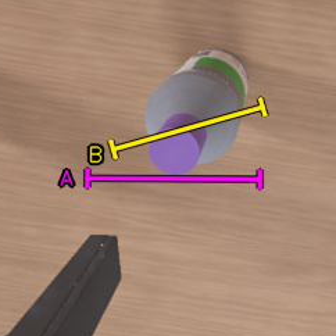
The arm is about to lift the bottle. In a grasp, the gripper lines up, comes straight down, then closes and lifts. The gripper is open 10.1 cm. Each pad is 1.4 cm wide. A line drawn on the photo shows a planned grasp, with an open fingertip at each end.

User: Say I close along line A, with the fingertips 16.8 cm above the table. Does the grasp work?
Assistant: No
